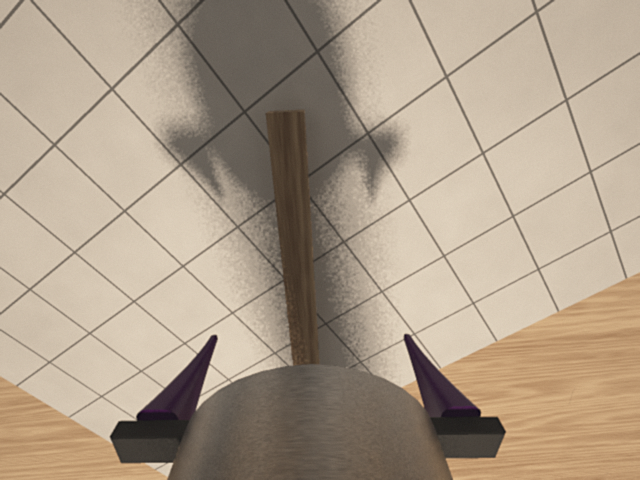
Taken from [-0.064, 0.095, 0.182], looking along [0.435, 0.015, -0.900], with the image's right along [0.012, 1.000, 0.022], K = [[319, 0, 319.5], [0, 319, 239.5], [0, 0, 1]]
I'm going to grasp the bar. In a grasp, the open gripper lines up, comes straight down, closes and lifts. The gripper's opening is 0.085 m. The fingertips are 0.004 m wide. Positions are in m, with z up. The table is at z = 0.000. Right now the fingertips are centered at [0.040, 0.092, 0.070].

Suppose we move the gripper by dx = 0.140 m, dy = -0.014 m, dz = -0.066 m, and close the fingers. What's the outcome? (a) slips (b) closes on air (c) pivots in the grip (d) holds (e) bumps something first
d

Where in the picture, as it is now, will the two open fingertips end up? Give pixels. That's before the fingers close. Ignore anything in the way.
[247, 411] and [350, 410]

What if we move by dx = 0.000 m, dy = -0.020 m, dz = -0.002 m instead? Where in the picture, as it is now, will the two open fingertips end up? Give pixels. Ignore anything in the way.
[175, 335] and [360, 334]

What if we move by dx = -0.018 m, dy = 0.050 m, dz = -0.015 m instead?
[326, 282] and [503, 282]

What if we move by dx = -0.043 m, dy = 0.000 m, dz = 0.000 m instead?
[201, 254] and [414, 255]

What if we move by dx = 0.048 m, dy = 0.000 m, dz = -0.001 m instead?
[232, 407] and [393, 405]
